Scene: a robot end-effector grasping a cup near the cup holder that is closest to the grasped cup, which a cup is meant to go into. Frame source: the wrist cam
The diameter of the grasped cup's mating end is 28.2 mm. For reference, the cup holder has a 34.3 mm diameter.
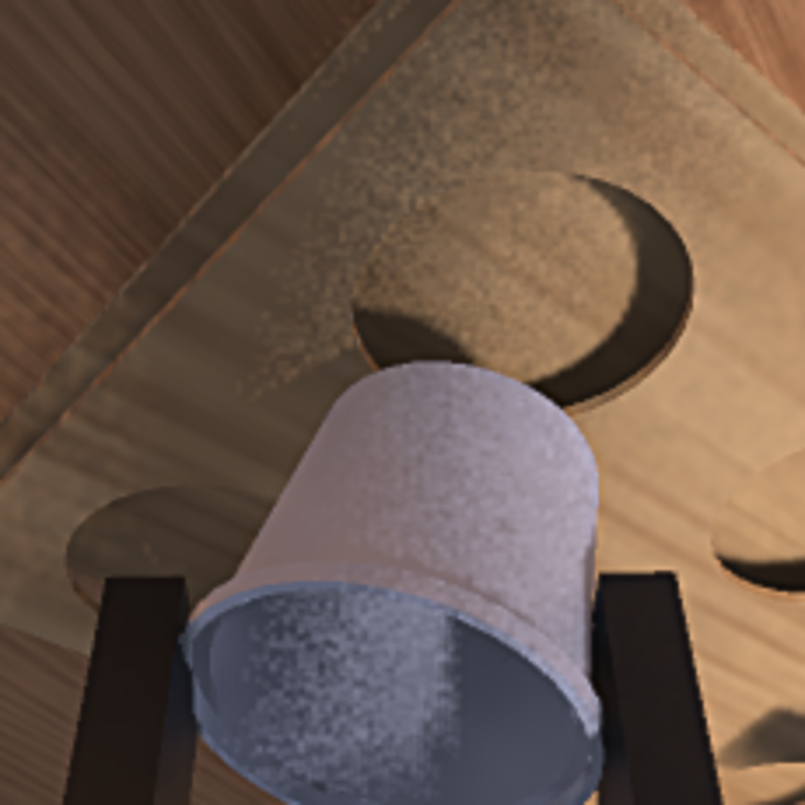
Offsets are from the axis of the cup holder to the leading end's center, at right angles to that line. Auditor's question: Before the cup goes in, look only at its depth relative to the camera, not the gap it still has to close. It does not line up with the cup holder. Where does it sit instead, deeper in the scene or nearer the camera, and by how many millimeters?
Deeper in the scene, 9.3 mm
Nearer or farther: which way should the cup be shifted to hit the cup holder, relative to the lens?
Nearer
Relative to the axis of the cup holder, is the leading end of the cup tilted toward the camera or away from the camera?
away
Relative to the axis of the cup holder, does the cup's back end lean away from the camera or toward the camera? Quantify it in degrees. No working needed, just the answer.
toward, 6°
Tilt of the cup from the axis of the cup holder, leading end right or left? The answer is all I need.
right
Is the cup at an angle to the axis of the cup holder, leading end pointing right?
yes
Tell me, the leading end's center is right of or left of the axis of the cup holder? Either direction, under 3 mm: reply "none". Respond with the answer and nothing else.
left
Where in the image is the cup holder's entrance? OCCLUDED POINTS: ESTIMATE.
[522, 311]
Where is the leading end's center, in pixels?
[457, 471]
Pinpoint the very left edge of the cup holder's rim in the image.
[353, 329]
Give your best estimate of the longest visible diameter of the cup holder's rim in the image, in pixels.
344 px
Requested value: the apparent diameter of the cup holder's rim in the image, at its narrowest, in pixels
251 px
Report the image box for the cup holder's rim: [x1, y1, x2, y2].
[351, 171, 694, 425]
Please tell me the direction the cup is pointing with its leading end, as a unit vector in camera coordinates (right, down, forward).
[0.22, -0.68, 0.70]
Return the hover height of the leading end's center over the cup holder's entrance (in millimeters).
12.1 mm
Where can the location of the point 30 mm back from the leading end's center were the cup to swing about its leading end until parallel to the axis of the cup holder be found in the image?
[478, 742]
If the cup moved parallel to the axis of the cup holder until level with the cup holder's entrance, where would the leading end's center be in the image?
[451, 383]
